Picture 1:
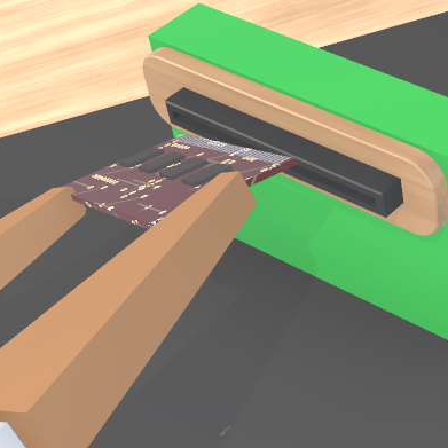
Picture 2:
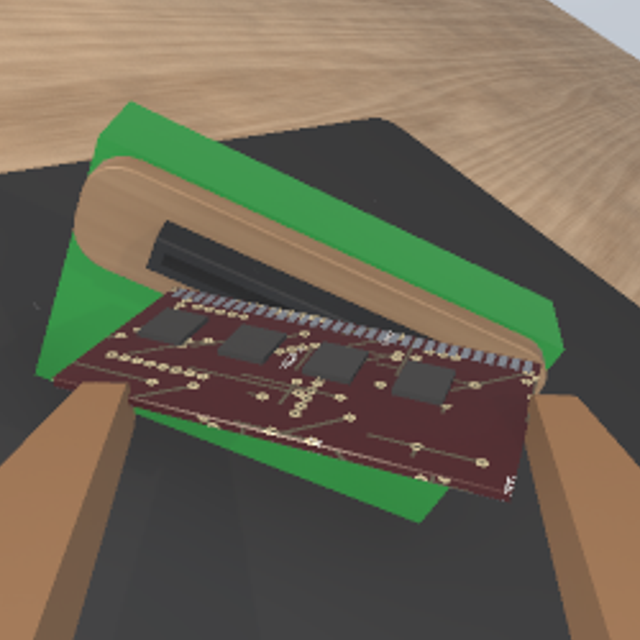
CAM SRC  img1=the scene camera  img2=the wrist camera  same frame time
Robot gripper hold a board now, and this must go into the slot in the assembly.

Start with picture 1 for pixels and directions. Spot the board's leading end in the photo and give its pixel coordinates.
(236, 147)

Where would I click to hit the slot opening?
(269, 157)

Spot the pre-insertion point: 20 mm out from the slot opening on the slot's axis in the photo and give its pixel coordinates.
(212, 201)

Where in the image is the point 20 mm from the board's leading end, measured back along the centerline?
(160, 181)

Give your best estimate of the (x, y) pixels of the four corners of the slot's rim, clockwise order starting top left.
(172, 111), (374, 198), (375, 207), (175, 119)

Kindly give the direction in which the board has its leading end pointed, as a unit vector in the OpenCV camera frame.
[0.79, -0.44, 0.42]

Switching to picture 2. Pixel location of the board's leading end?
(347, 326)

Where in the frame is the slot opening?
(332, 332)

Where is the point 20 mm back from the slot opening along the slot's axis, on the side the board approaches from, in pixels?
(320, 400)

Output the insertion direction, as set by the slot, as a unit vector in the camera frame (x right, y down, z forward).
[0.08, -0.62, 0.78]

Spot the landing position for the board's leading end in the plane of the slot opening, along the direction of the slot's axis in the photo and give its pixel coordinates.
(351, 297)

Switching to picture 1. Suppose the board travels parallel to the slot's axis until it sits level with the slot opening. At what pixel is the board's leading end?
(263, 127)

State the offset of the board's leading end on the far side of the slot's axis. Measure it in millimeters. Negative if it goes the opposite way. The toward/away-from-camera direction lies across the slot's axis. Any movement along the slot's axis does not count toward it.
-6

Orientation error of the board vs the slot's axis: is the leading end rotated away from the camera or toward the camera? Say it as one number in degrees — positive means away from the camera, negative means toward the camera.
-11.1

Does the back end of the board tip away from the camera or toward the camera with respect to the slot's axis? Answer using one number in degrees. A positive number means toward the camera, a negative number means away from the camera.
-11.1

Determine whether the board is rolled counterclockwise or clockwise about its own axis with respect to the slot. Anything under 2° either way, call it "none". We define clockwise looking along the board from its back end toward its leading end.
Counterclockwise

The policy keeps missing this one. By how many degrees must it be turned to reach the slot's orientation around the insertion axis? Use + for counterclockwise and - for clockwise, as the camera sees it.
-23.1°

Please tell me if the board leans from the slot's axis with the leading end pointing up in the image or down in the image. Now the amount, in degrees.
11.7° down

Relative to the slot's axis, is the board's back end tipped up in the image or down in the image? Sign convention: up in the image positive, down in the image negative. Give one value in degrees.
+11.7

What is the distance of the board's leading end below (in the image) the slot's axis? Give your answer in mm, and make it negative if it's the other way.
-7

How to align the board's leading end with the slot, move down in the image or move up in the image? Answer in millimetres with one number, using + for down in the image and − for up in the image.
+7

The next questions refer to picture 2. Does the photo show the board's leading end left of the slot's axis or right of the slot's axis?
Right

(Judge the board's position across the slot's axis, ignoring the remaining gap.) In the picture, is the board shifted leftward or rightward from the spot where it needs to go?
It's shifted rightward.
